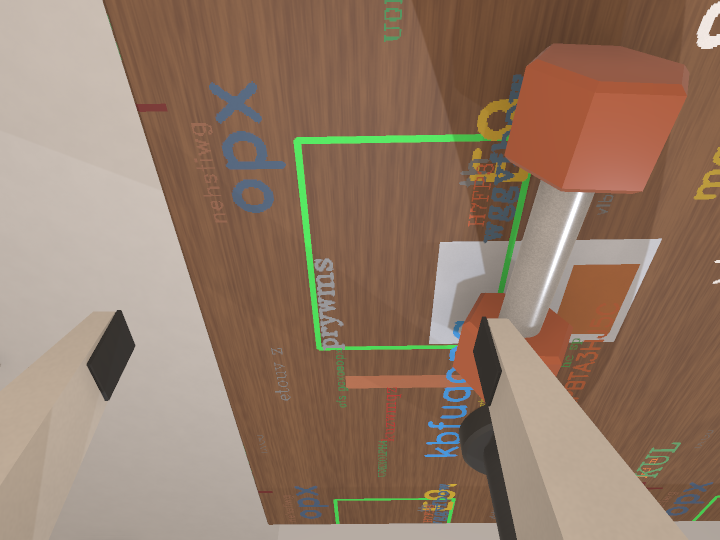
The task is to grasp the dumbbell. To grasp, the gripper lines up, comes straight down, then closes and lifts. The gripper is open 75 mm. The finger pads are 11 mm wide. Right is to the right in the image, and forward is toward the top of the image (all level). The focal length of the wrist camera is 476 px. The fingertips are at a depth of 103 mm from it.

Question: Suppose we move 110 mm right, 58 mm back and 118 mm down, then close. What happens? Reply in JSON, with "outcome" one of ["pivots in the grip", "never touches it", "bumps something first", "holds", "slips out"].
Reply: {"outcome": "slips out"}

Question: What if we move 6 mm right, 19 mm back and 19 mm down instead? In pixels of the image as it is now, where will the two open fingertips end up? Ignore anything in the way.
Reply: (199, 325) and (476, 330)

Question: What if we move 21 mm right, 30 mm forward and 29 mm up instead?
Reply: (138, 327) and (717, 337)

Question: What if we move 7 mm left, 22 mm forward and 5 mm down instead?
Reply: (69, 232) and (456, 240)

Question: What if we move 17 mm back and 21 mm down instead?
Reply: (177, 315) and (452, 319)

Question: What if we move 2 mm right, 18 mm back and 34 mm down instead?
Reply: (198, 287) and (452, 292)

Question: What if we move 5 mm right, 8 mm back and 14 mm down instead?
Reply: (178, 308) and (479, 313)

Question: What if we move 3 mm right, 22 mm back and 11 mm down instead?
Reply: (180, 357) and (465, 361)
